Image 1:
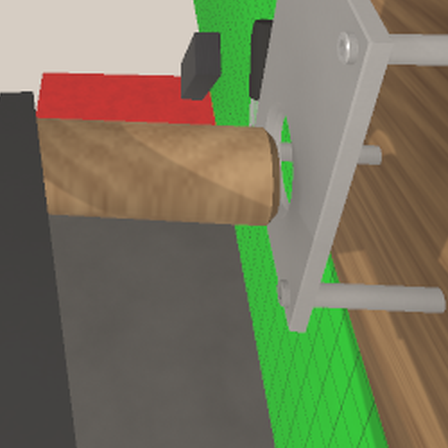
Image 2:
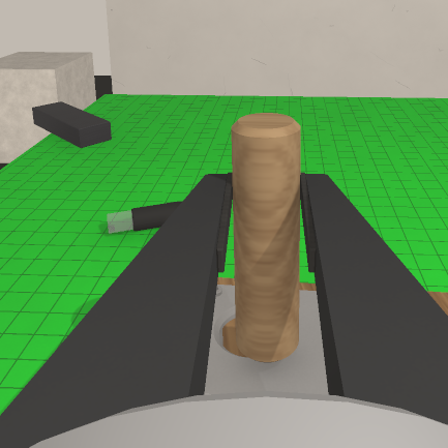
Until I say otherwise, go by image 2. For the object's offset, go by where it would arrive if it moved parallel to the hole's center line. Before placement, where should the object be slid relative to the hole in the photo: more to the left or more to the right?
It should be slid more to the left.
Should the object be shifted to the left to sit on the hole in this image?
Yes
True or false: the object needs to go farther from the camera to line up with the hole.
True
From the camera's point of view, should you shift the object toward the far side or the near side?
The far side
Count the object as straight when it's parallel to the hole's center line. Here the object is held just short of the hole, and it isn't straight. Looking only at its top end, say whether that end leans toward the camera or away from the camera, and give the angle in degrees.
Away from the camera, 2°
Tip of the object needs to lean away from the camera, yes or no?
Yes
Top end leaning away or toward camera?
away
